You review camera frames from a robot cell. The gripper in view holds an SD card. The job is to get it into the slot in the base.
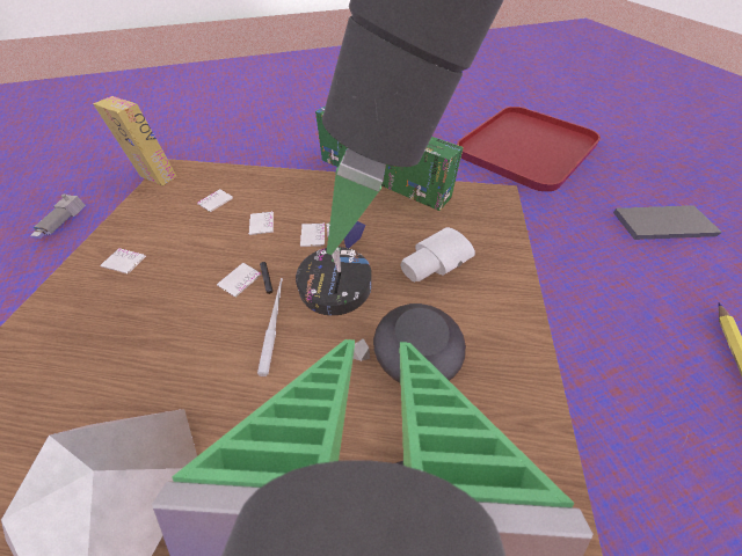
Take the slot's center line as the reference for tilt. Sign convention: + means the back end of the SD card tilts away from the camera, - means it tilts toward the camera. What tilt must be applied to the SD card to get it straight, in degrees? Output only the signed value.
+13
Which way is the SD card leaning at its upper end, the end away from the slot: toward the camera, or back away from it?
Toward the camera
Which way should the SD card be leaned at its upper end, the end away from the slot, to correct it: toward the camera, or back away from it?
Back away from it
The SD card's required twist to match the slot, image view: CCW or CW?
CW
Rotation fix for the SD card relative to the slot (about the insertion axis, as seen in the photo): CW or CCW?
CW
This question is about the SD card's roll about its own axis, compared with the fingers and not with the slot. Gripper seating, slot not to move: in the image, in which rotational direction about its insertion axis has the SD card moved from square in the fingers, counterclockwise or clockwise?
Counterclockwise
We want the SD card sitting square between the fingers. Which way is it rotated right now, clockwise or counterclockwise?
Right now it's rotated counterclockwise, by 28°.
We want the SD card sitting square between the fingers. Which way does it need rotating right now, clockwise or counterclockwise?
It needs rotating clockwise, by 28°.
